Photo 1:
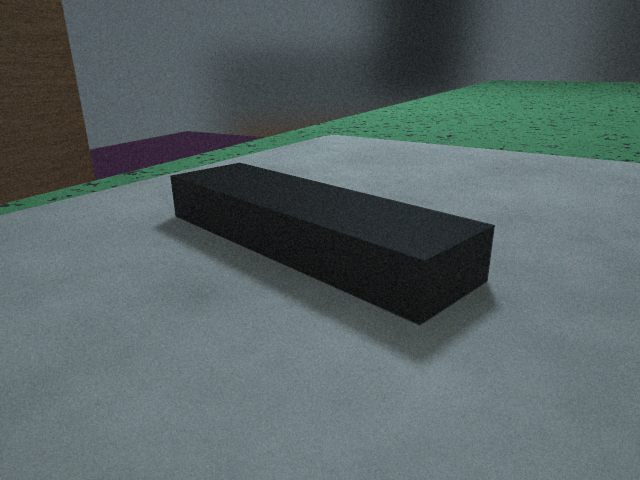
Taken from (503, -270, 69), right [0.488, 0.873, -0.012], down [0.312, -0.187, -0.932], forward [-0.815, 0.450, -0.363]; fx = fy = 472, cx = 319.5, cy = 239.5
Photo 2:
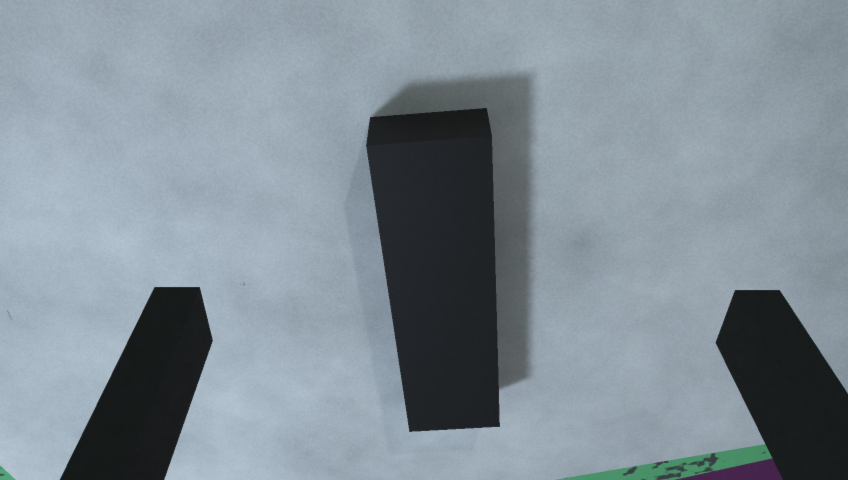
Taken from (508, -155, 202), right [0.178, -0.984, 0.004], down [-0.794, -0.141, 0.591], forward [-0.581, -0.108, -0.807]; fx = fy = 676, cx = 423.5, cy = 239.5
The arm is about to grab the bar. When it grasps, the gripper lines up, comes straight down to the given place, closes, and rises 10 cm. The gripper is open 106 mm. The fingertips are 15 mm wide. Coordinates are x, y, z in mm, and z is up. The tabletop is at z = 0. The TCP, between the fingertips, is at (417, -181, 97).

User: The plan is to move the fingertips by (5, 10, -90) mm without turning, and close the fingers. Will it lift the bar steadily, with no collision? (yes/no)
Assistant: no

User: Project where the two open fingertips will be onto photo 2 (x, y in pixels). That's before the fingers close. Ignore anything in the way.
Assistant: (250, 96) and (594, 98)

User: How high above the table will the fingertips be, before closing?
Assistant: 7 mm
